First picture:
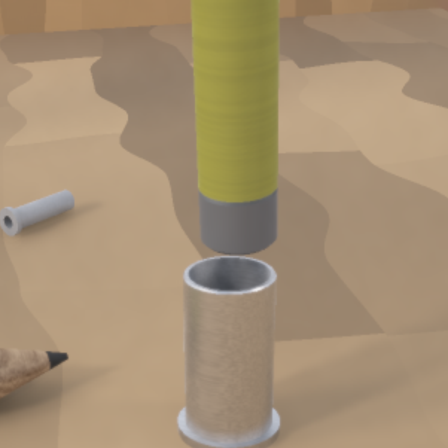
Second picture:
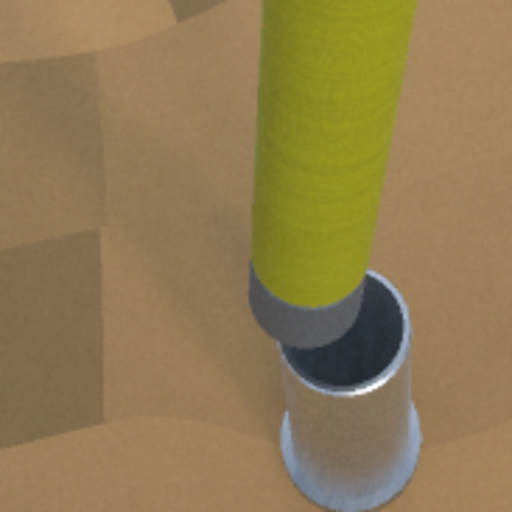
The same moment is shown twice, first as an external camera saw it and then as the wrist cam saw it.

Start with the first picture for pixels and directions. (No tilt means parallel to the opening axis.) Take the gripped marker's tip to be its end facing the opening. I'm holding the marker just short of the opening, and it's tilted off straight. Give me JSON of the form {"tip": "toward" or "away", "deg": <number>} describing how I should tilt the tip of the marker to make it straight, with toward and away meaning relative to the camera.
{"tip": "toward", "deg": 6.3}
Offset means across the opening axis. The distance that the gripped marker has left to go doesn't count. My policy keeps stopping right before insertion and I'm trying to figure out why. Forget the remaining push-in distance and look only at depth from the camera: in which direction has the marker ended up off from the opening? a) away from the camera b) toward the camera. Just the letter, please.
a
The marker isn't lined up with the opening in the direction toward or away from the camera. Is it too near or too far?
Too far
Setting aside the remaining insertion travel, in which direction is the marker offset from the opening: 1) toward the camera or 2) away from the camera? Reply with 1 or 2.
2
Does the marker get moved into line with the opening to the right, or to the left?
left
